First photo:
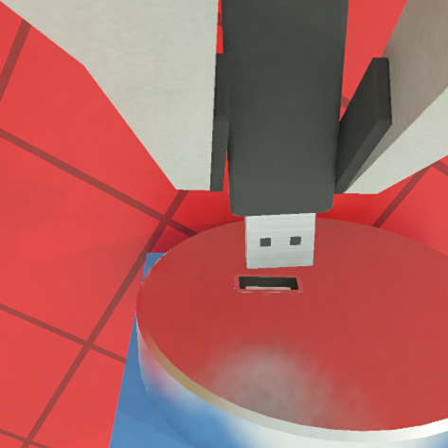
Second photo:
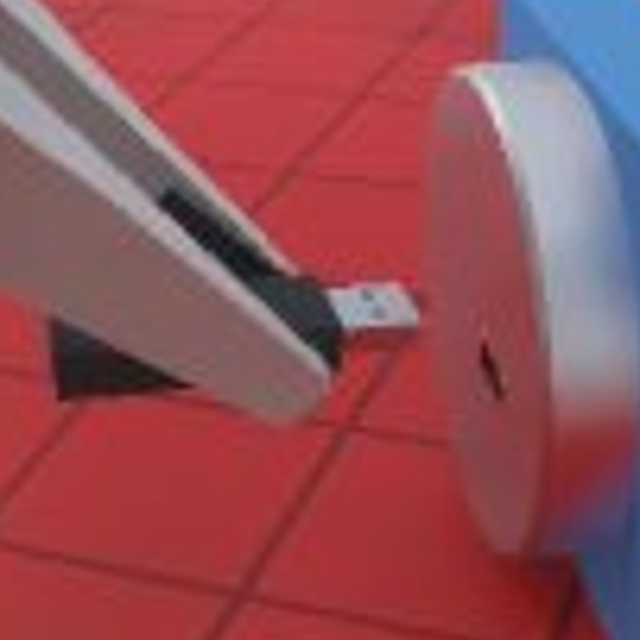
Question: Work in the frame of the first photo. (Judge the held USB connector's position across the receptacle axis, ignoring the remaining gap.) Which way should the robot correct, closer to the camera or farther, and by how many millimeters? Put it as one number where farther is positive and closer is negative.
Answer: +11.6 mm

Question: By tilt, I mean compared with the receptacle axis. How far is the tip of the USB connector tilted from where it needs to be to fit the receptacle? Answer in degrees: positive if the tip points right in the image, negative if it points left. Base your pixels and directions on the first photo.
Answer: +3.9°

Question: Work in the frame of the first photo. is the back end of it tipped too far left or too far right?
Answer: left

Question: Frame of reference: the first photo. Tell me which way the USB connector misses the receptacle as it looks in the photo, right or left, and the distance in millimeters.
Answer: Right, 1.7 millimeters

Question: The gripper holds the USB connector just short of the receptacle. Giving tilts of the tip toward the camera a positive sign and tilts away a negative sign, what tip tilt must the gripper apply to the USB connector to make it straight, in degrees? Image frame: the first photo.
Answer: +4.6°
